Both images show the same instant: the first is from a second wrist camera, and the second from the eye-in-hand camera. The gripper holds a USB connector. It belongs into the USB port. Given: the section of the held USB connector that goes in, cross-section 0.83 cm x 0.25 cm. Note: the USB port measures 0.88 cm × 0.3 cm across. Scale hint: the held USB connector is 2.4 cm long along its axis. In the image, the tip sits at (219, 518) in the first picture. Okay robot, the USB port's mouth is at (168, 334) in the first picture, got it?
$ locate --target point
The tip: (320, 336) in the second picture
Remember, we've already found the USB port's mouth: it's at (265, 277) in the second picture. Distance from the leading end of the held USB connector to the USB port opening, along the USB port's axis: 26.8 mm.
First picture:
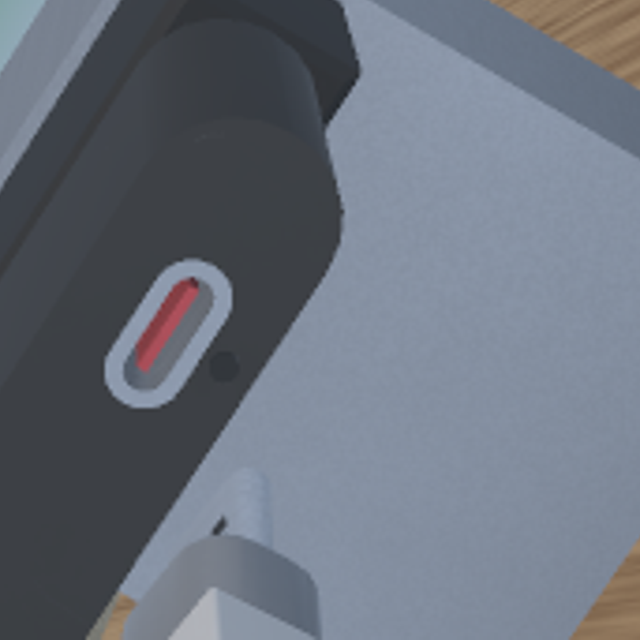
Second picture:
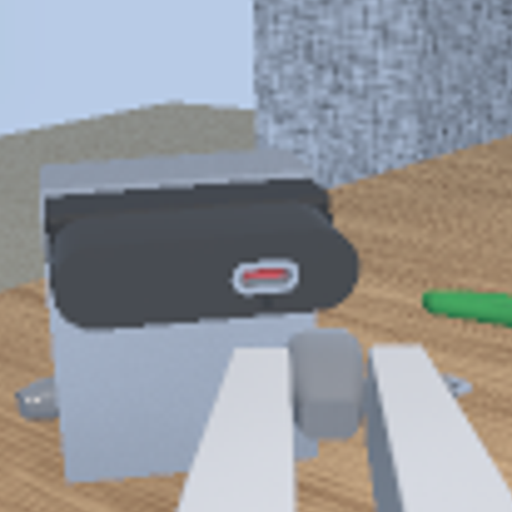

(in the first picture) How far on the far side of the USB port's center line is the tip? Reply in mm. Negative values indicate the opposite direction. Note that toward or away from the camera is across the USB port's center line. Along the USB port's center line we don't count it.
-1.6
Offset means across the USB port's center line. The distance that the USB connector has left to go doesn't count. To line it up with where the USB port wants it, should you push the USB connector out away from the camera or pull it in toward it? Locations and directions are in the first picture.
Push out
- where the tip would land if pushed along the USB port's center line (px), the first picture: (200, 309)
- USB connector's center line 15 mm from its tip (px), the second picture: (325, 384)
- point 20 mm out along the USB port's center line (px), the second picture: (292, 316)
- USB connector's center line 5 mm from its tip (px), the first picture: (220, 583)
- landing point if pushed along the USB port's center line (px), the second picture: (281, 281)
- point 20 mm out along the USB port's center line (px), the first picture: (177, 487)
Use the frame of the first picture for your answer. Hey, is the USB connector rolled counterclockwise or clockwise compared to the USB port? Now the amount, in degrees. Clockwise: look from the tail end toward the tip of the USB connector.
1 degree clockwise
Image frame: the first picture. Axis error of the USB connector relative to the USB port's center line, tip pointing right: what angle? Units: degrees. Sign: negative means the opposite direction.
3
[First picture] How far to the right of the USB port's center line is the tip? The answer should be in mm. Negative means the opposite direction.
2.2
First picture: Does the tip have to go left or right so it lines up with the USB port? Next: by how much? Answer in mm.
2.2 mm left
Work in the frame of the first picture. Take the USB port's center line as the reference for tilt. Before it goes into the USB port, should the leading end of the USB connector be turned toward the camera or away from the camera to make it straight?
away
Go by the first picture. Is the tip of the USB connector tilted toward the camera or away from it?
toward
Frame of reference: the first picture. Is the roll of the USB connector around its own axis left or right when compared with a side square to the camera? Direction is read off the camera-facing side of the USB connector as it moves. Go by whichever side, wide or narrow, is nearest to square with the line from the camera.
right
